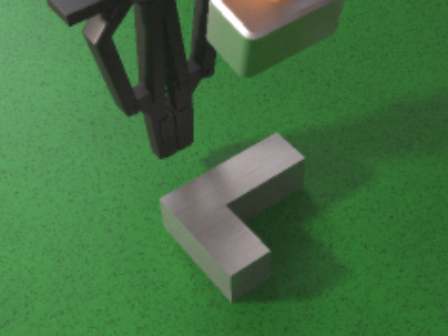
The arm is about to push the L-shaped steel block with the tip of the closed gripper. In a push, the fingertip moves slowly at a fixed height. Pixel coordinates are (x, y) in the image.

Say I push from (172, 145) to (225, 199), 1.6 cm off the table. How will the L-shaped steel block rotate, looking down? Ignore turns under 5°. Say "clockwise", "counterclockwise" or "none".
none
